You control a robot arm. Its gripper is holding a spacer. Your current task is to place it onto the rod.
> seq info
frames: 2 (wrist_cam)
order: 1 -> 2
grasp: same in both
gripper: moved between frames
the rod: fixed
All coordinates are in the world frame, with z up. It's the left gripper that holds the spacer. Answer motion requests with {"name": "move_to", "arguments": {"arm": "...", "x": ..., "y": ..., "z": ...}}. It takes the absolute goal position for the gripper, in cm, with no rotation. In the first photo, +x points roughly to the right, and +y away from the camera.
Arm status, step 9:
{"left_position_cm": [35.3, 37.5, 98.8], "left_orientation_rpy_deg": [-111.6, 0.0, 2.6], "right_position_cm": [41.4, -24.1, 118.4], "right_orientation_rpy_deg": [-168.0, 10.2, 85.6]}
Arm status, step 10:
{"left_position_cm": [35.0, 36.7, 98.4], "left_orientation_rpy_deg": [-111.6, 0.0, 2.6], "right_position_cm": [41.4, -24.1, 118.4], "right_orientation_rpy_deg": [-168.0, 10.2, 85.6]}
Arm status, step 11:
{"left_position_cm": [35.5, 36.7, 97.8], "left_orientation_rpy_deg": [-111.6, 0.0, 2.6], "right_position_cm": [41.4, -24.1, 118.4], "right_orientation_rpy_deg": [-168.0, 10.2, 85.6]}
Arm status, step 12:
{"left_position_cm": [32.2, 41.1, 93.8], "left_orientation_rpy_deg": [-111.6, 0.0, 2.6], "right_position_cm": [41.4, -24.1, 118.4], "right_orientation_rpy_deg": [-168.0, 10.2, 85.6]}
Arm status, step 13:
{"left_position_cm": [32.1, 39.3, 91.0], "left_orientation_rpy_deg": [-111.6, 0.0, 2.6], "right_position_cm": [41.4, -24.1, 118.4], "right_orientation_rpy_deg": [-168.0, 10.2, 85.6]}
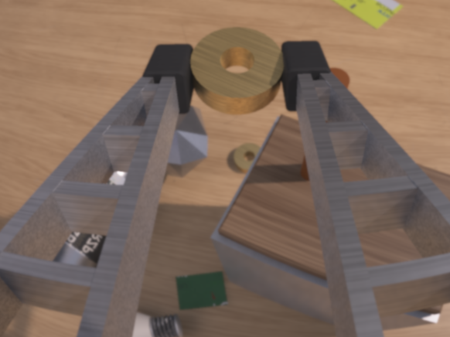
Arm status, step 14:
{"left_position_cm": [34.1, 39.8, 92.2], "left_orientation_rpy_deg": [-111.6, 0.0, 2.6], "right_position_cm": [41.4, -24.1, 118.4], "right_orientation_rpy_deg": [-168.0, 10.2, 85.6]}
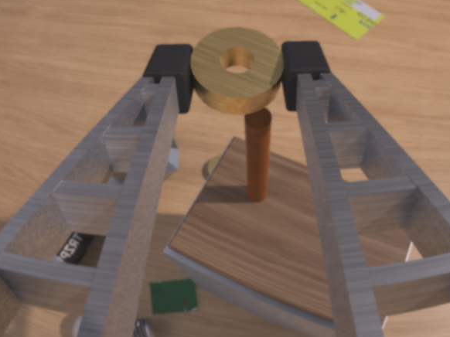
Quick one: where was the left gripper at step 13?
[32.1, 39.3, 91.0]
